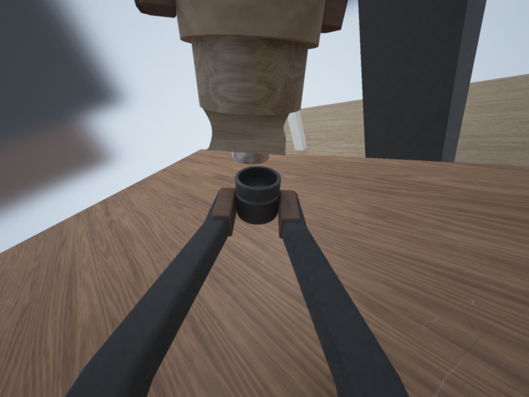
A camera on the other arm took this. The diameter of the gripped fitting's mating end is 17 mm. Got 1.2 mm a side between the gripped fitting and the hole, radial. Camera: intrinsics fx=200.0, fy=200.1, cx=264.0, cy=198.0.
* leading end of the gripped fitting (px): [251, 157]
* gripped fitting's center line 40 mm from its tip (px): [251, 47]
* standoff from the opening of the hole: 11.6 mm
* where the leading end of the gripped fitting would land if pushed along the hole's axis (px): [251, 179]
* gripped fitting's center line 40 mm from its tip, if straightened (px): [250, 46]
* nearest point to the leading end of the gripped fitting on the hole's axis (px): [258, 154]
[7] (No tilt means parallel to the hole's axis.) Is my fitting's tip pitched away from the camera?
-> No.
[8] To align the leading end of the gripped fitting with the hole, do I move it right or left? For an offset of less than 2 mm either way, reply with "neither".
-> right
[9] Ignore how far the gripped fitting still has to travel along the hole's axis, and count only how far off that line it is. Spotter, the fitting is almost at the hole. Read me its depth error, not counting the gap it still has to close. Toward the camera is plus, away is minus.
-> +2.8 mm
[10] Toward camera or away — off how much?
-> 2.8 mm toward the camera.
